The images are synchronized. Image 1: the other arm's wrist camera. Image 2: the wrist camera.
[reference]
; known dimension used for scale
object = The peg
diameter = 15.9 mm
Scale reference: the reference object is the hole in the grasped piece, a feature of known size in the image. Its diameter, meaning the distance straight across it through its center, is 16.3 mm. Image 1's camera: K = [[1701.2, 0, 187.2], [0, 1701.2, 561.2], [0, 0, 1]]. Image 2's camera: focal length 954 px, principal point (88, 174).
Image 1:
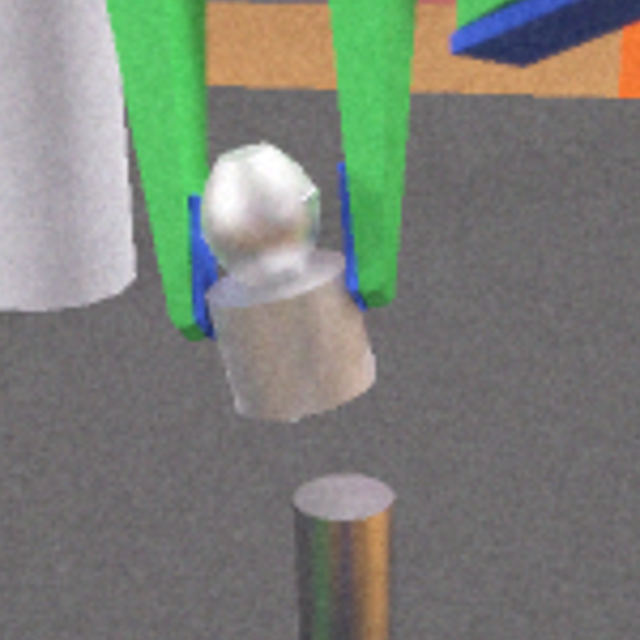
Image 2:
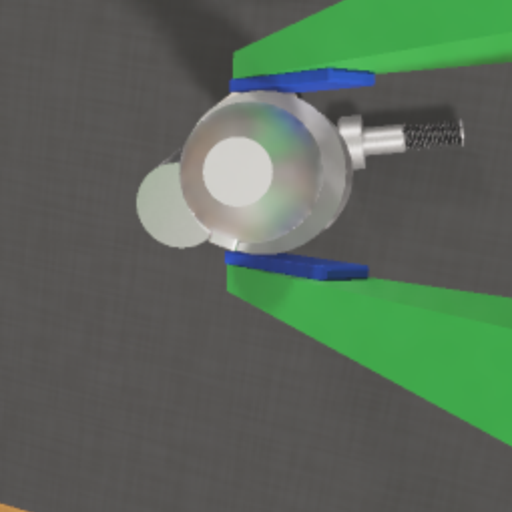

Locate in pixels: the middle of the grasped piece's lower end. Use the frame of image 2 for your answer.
(278, 173)

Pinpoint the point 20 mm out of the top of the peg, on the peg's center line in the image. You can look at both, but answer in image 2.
(151, 235)

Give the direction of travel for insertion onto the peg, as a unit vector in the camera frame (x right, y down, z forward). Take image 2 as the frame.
[0.31, -0.21, 0.93]

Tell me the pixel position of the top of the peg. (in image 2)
(178, 205)

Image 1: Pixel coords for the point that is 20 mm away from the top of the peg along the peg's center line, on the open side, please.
(341, 379)

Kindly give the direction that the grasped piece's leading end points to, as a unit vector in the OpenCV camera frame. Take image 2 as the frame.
[0.31, 0.00, 0.95]

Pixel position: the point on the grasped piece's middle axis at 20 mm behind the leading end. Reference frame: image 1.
(276, 278)

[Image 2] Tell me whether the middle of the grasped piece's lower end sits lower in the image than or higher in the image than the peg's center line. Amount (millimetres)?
10 mm higher

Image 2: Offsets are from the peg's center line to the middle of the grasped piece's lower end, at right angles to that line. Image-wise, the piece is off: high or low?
High

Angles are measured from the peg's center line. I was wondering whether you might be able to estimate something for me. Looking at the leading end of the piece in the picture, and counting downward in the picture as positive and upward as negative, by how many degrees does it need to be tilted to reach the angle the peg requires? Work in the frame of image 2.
-12°

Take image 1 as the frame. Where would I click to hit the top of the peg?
(343, 497)

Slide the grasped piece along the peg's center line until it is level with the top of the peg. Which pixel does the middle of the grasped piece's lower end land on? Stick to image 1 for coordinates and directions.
(307, 444)

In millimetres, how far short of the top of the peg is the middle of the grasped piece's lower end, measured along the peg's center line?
10 mm

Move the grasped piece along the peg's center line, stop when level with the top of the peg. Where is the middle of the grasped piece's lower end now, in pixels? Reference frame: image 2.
(285, 161)

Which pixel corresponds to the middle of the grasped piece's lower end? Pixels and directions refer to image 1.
(306, 391)

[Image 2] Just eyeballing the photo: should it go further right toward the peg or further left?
It should go further left.

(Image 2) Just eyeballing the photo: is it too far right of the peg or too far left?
It's too far right.

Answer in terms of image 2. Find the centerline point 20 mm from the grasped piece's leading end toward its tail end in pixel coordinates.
(261, 172)
